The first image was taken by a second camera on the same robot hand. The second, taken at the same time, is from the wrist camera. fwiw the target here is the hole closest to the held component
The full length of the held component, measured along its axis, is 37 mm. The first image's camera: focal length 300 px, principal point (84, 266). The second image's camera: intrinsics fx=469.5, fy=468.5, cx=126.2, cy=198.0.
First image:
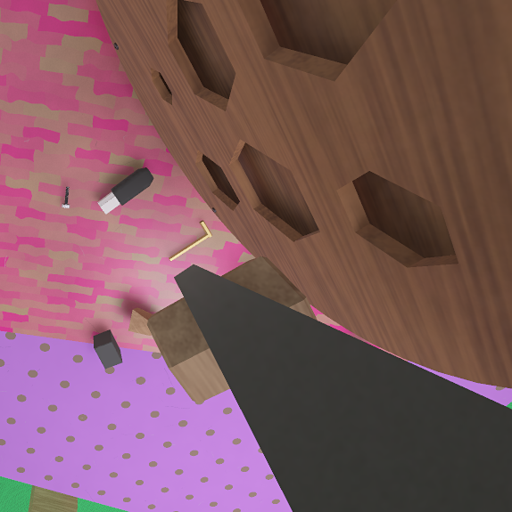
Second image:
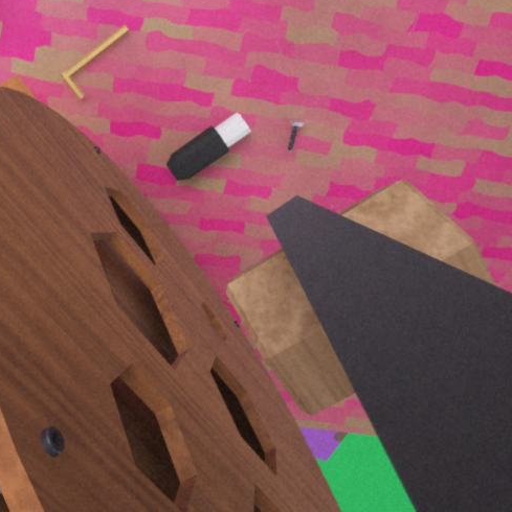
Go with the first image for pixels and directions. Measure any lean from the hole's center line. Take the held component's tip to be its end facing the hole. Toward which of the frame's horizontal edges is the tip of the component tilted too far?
Toward the bottom edge

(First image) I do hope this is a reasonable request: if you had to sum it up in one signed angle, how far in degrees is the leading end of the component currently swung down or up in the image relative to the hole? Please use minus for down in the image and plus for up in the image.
-2°

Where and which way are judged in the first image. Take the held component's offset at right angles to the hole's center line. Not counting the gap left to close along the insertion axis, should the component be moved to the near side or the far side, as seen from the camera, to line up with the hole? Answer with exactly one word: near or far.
near
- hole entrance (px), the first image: (389, 222)
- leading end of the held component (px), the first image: (286, 295)
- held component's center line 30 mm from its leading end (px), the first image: (191, 345)
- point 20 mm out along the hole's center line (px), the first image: (313, 266)
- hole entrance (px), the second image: (155, 431)
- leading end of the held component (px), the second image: (261, 342)
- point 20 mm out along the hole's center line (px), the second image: (236, 384)
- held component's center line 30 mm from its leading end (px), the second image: (402, 261)
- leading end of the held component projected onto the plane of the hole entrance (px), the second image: (142, 413)
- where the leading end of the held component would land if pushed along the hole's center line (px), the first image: (391, 235)

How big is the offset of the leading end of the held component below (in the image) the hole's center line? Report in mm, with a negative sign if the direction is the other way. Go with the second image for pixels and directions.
-4.2

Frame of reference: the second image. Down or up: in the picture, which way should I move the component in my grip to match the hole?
down
